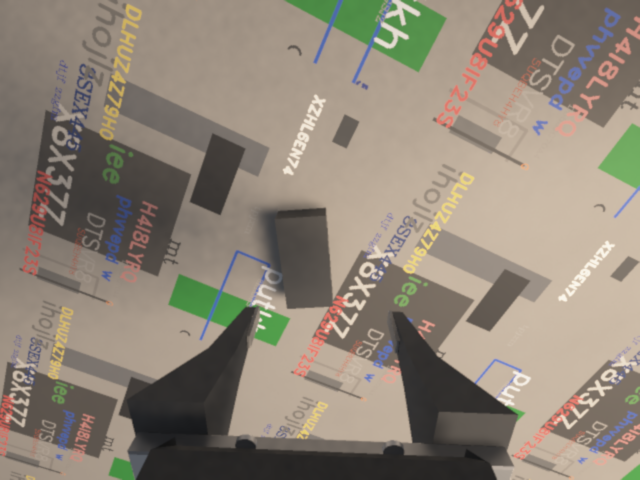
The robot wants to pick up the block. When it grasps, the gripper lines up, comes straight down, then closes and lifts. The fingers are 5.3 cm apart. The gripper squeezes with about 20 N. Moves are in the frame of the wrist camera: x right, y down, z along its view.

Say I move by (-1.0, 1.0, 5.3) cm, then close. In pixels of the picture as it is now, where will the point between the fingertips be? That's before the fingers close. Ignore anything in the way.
(305, 311)

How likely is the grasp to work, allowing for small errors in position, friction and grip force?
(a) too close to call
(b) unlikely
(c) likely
b

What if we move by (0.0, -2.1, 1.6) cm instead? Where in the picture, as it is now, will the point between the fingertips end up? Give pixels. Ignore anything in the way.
(323, 261)

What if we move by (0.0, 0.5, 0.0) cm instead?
(323, 325)
